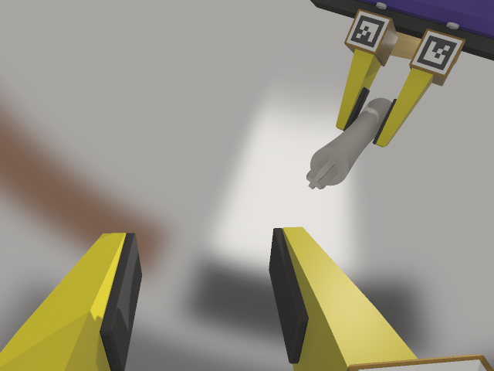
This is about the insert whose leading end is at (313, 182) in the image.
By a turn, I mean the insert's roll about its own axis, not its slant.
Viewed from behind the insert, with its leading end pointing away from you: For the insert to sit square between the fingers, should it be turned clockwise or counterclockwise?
Clockwise
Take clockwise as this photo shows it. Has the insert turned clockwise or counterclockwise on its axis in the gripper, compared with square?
Clockwise
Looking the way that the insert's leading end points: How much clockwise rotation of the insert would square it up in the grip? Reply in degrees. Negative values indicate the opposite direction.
14
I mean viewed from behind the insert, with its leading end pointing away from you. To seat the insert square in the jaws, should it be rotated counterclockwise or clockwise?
Clockwise
